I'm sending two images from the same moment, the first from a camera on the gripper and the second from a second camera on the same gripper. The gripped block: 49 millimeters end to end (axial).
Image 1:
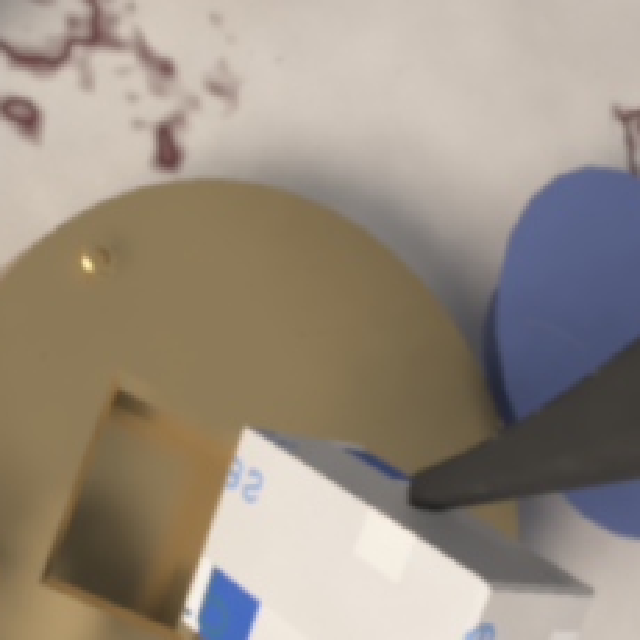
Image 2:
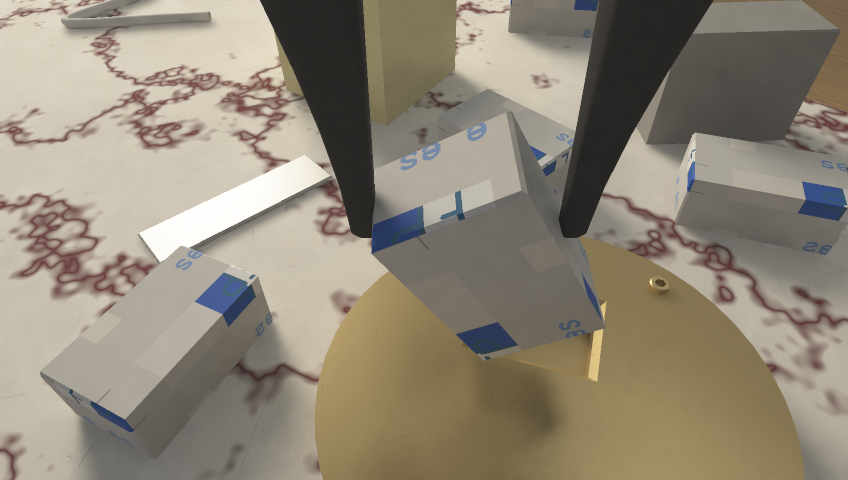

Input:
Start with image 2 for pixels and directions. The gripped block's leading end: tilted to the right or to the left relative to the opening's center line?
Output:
Right

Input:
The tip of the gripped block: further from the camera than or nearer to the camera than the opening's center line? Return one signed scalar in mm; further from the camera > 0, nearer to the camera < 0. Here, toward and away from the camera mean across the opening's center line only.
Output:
-9.6

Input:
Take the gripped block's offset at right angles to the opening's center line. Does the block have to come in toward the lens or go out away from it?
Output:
out

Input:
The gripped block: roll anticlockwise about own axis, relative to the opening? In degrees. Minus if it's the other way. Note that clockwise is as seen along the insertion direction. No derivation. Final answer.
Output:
+18

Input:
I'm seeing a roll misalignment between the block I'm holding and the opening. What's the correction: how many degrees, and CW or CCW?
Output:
18° CW

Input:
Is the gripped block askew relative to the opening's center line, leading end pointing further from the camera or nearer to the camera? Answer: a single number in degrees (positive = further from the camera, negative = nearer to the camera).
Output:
+15

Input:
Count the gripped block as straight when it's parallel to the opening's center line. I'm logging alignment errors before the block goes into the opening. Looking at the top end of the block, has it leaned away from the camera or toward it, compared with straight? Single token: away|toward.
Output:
toward

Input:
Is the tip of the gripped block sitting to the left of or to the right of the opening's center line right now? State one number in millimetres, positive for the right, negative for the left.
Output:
-0.8

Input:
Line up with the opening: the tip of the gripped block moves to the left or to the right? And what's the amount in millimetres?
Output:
0.8 mm right
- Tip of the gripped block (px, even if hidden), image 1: (267, 527)
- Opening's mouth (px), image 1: (152, 508)
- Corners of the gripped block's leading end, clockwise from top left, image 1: (244, 430), (348, 447), (288, 615), (185, 611)
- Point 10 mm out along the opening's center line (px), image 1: (185, 501)
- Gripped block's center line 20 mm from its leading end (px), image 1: (352, 589)
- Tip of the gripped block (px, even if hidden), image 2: (536, 307)
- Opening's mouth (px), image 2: (536, 323)
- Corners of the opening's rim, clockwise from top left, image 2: (490, 279), (598, 304), (589, 372), (470, 342)
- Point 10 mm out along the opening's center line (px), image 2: (541, 299)
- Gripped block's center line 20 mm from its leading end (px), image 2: (503, 263)
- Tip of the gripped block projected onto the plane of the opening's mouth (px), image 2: (526, 351)
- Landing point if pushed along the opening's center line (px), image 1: (202, 537)
